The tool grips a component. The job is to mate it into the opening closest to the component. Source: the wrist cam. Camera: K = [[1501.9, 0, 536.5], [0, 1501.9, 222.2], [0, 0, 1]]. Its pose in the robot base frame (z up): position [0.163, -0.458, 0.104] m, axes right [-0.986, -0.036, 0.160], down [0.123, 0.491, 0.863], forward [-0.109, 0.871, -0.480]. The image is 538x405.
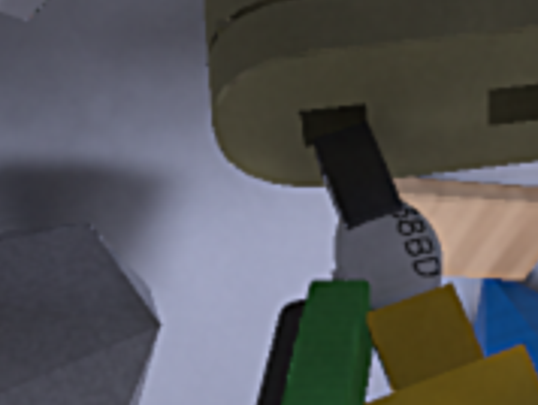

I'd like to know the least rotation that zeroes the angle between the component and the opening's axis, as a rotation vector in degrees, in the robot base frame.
[-1, 13, 0]

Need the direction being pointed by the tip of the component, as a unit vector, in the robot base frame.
[0.23, 0.01, -0.97]

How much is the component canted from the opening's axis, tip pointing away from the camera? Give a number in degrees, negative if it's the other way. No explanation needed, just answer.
0.9

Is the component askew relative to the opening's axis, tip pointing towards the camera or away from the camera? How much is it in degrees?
away, 0.9°

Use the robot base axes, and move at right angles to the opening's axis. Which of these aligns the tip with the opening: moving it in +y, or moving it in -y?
-y

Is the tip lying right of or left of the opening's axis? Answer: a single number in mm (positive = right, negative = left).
1

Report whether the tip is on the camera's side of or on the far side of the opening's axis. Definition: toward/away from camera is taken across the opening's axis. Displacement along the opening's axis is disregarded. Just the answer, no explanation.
far side

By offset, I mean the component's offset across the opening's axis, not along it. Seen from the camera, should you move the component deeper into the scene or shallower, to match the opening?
Shallower

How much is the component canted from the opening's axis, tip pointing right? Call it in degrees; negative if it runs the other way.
-13.2

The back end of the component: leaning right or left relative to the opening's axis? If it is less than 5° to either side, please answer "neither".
right

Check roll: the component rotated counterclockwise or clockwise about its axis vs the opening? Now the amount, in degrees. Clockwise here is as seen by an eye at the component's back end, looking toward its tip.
counterclockwise, 2.1°
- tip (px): [342, 144]
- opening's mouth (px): [334, 125]
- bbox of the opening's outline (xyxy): [298, 103, 370, 147]
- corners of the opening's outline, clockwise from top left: [298, 111], [366, 103], [370, 139], [304, 147]
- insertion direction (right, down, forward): [-0.16, -0.86, 0.48]
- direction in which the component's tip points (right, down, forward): [-0.38, -0.81, 0.45]
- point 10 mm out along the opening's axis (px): [344, 206]
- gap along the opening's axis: 1 mm
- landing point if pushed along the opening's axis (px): [341, 134]
